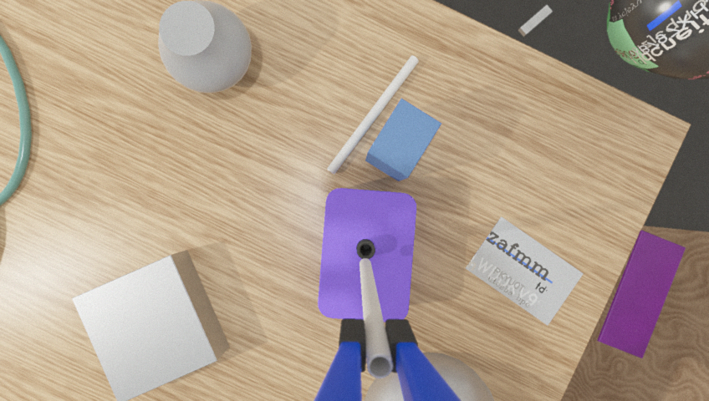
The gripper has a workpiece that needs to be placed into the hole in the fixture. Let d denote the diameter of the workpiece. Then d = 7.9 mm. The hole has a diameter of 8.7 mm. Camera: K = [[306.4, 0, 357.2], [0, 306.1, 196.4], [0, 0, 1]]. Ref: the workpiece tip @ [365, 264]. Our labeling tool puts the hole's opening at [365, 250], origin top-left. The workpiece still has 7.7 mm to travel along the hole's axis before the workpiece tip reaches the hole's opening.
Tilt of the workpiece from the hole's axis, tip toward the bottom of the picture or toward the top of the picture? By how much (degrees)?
3° up
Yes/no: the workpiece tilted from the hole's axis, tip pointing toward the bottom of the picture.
No
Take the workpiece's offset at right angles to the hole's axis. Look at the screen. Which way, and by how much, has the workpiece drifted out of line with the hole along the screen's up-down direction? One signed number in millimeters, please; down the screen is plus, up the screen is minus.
+8.2 mm
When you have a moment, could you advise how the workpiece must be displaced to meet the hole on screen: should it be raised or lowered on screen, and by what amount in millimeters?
Raised, 8.2 mm
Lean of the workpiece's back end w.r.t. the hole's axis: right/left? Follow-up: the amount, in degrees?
0°
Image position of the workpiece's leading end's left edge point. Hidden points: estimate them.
[359, 264]
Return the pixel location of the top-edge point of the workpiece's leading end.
[365, 258]
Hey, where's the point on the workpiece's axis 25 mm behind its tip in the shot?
[366, 274]
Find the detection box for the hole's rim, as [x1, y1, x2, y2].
[359, 244, 371, 256]
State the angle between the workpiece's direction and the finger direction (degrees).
3
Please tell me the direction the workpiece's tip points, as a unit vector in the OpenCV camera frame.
[-0.01, -0.05, 1.00]
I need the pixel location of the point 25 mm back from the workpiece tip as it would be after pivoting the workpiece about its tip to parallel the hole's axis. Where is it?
[366, 272]
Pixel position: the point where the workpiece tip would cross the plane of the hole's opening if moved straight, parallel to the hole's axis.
[364, 261]
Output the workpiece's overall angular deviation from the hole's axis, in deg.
3
